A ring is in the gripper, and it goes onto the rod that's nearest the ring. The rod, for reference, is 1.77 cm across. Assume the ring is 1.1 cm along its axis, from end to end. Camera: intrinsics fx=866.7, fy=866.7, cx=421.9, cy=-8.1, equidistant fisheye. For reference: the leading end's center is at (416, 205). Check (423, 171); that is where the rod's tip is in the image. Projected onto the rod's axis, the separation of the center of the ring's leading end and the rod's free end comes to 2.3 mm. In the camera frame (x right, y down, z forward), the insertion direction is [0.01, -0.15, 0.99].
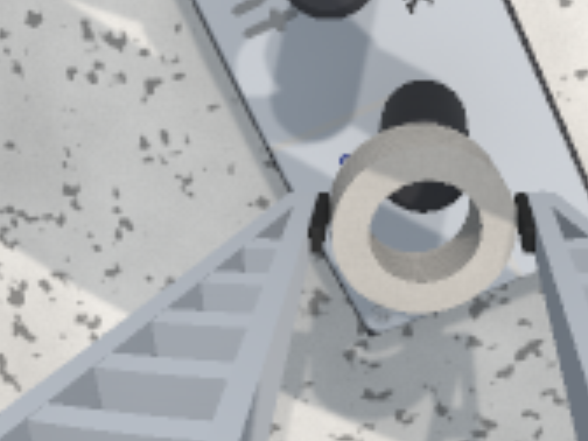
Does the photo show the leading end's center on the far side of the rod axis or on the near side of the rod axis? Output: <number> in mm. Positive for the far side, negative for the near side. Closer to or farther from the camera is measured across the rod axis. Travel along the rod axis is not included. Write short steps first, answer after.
Leading end at (416, 205), rod at (423, 171)
Gap along the axis ≈ 2.3 mm
Pushed straight on, it lands at (416, 200)
Its miss has a component of 29.5 px to the far side
Scale that way ≈ 5.28 px/mm
Offset = 29.5 / 5.28 = 5.6 mm
Final answer: 5.6
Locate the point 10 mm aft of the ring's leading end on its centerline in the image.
(424, 230)
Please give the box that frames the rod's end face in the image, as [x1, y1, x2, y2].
[384, 134, 462, 206]
